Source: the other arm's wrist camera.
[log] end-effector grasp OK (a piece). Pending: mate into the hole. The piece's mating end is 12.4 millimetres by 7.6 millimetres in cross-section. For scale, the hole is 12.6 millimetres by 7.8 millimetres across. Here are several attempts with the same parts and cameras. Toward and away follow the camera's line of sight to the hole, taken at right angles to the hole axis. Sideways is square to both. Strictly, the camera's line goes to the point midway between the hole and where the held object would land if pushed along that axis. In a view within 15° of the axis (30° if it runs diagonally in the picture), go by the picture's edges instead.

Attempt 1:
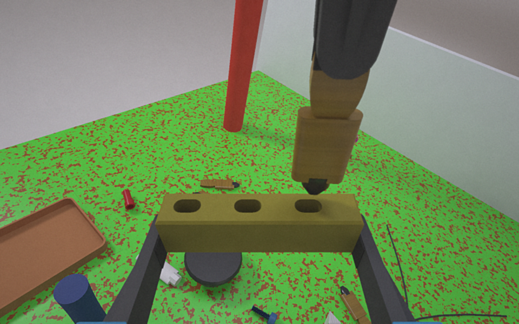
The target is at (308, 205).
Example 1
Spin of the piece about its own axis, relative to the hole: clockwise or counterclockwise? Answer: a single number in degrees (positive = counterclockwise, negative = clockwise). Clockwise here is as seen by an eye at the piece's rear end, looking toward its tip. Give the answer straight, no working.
-4
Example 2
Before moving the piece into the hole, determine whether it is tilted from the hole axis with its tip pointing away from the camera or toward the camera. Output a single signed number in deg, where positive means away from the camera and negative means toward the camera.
4
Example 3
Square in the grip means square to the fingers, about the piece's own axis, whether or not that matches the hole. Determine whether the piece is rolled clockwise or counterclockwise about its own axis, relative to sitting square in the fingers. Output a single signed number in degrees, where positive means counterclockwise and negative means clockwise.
0
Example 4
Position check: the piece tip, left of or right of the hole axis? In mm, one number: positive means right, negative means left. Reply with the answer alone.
1.2
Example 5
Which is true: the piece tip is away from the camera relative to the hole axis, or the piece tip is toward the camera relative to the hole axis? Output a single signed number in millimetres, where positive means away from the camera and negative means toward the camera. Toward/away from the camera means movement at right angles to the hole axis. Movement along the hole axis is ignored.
4.9

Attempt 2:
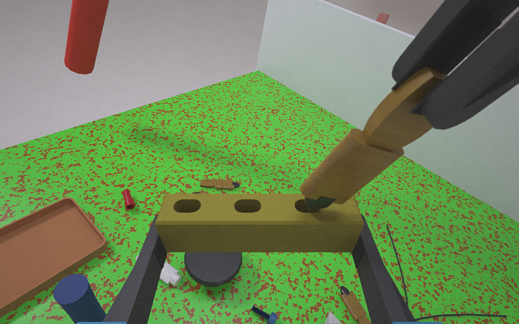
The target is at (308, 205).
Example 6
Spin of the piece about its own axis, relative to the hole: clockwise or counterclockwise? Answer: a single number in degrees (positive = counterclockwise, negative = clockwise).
4
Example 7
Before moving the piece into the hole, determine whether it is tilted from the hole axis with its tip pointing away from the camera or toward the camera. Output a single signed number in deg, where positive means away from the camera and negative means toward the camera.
1
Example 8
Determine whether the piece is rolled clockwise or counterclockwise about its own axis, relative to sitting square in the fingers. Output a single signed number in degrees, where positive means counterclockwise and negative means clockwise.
-16
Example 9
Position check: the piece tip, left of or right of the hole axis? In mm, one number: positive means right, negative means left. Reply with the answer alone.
0.7
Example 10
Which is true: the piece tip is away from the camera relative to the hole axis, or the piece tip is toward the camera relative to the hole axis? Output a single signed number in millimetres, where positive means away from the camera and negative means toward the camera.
-2.1

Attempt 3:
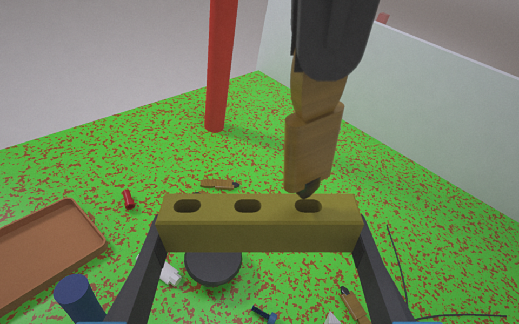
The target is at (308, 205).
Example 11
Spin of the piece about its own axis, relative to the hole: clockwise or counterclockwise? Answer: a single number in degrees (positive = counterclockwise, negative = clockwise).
28
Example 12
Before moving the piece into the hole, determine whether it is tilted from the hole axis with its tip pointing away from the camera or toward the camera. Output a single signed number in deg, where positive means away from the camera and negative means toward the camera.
4
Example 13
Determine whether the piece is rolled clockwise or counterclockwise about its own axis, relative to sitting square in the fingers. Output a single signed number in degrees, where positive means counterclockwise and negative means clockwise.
28
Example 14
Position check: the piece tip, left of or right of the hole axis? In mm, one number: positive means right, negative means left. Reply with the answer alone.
-2.1
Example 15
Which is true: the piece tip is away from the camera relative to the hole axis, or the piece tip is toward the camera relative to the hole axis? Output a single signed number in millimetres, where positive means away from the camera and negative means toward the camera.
0.1

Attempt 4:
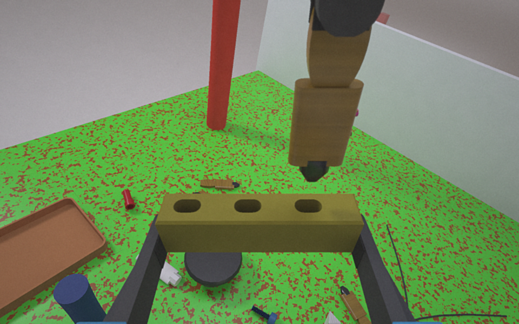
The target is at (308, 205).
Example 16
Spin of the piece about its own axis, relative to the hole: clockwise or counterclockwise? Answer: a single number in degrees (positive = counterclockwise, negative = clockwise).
0
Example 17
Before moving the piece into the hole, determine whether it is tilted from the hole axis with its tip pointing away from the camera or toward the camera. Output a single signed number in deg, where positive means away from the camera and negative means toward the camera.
0
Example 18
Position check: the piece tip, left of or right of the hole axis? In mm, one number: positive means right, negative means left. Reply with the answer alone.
-0.6
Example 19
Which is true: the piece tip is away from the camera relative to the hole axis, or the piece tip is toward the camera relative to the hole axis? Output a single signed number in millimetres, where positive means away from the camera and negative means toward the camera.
2.9

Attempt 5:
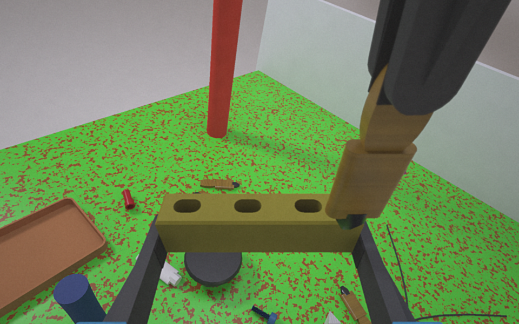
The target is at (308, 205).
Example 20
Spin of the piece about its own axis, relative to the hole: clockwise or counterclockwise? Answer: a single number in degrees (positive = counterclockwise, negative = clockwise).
2
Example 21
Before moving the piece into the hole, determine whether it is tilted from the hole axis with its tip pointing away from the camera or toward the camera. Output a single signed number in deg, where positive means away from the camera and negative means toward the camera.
1
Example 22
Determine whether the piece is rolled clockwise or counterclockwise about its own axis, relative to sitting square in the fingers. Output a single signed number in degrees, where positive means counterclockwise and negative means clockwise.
0
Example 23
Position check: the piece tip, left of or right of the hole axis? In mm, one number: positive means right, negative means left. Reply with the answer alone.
17.6
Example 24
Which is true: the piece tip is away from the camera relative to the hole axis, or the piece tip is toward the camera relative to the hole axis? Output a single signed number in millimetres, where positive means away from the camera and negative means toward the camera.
-6.3

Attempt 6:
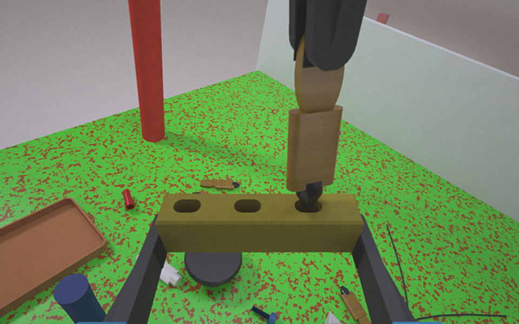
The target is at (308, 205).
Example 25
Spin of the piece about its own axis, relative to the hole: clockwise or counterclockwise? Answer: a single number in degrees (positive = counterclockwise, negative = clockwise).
18
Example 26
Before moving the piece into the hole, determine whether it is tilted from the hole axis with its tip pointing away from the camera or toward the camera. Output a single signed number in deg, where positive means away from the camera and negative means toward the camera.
-14
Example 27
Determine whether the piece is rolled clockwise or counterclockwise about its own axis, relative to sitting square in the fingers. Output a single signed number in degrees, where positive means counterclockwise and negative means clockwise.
0
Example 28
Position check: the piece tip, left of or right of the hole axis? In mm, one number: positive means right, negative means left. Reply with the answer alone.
-0.1
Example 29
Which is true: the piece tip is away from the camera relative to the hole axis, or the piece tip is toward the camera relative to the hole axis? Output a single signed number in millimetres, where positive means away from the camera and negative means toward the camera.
0.0

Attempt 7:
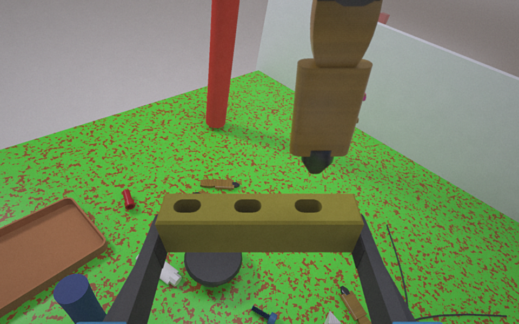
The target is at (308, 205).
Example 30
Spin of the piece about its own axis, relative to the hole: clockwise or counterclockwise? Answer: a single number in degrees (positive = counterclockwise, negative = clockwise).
0
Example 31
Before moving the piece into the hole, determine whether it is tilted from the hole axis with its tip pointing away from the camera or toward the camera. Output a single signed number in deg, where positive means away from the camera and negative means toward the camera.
0
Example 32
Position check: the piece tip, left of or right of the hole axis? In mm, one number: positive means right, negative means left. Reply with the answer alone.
0.0
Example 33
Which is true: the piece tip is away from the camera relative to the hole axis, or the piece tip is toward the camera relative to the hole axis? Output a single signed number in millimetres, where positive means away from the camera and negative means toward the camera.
0.0

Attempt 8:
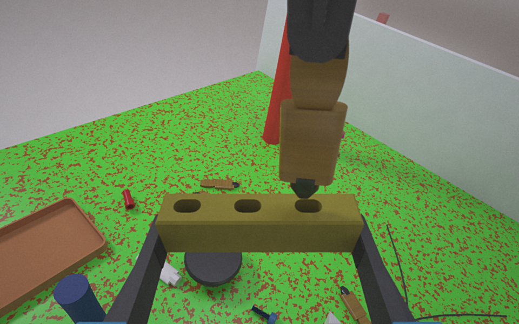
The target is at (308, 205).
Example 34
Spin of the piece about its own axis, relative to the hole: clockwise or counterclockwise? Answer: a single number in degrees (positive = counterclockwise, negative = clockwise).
-9
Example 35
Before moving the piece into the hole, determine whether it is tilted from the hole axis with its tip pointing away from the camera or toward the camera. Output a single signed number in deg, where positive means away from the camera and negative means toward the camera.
-2
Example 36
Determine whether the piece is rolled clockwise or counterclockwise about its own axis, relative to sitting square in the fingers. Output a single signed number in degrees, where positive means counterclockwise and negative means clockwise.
7
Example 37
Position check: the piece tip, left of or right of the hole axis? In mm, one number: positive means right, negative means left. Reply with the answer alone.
-2.9
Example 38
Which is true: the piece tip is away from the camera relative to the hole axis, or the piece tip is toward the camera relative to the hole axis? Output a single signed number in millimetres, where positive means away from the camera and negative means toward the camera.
-1.4
